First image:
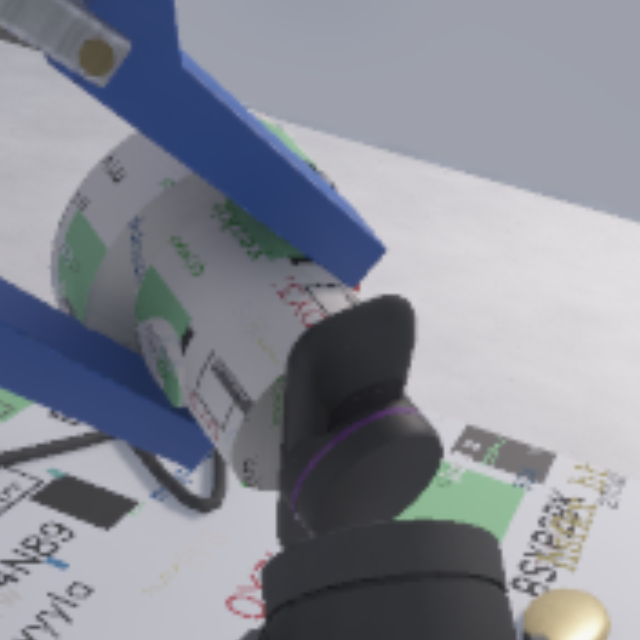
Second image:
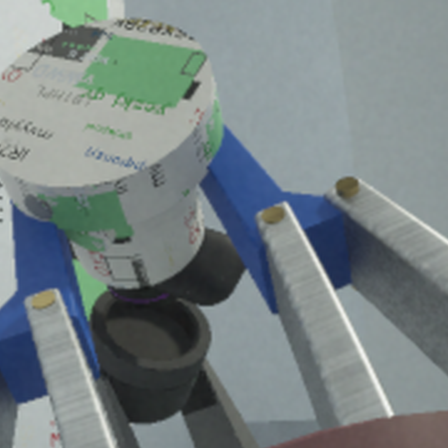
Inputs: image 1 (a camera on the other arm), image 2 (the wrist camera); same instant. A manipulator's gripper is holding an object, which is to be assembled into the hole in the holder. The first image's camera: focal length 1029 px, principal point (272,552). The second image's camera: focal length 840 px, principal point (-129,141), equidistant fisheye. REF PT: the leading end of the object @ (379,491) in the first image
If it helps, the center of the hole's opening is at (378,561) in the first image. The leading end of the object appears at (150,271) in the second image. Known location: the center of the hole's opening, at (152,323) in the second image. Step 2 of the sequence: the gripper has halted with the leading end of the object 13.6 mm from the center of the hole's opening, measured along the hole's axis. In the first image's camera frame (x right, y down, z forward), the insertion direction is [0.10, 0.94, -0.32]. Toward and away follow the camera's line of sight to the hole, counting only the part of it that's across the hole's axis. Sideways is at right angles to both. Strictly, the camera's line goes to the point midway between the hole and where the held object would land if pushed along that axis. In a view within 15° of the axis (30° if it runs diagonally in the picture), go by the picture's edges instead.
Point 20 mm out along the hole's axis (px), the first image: (361,438)
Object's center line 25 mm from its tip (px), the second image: (132,213)
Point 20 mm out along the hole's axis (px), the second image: (169,269)
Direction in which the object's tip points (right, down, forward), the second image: [0.42, 0.69, 0.59]
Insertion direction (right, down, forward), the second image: [-0.03, 0.84, 0.54]
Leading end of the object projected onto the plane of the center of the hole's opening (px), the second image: (139,307)
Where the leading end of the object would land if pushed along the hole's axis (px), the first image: (390,572)
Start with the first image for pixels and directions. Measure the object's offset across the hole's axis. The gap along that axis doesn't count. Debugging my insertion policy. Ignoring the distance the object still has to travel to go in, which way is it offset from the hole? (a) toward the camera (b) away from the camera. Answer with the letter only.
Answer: b
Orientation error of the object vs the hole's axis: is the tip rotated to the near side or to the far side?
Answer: Near side
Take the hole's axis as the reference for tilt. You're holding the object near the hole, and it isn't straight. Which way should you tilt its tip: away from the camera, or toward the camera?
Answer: away
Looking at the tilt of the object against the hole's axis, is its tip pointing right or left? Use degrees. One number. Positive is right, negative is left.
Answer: +26
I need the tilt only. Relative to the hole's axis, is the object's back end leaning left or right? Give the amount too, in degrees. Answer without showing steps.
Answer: Left, 26 deg
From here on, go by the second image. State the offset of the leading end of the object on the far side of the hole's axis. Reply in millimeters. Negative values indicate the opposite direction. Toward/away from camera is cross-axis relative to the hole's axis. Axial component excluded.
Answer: +5
